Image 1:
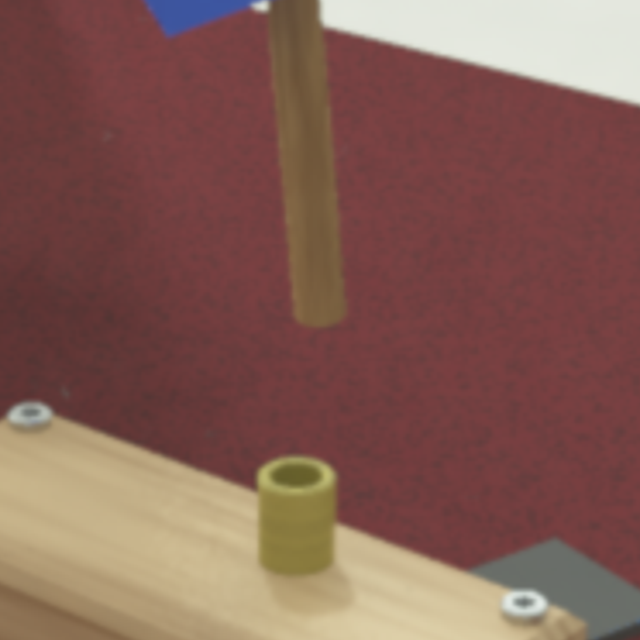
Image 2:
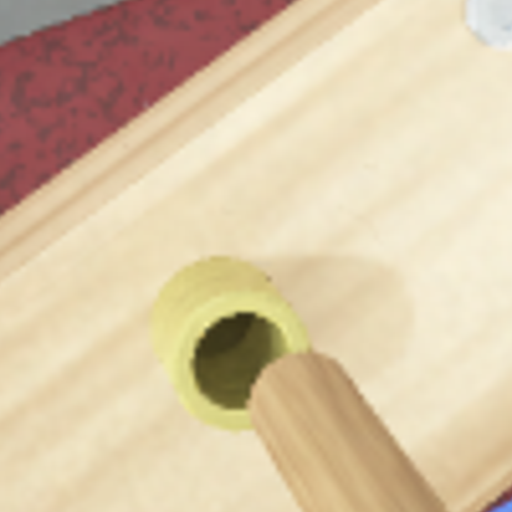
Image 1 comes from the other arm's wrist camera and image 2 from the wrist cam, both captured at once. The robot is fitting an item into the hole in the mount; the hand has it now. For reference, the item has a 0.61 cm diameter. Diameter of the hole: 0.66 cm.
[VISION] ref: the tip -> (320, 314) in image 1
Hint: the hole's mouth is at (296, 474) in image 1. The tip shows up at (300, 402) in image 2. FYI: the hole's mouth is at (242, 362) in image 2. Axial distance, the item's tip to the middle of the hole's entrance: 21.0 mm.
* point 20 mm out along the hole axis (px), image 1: (296, 325)
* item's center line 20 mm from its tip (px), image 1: (307, 162)
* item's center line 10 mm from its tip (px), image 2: (344, 469)
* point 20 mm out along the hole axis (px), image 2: (298, 447)
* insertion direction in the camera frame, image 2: [-0.31, -0.02, 0.95]
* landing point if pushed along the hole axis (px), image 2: (241, 318)
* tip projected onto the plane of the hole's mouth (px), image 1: (319, 471)
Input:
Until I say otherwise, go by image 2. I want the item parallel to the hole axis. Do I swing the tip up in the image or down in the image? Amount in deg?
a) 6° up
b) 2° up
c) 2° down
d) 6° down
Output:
d
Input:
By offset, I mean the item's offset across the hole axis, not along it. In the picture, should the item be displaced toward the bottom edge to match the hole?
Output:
Yes
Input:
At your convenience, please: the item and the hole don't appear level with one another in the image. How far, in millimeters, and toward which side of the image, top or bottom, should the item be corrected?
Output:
Toward the bottom, 2.9 mm
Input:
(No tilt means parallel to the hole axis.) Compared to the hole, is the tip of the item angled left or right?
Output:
Left.
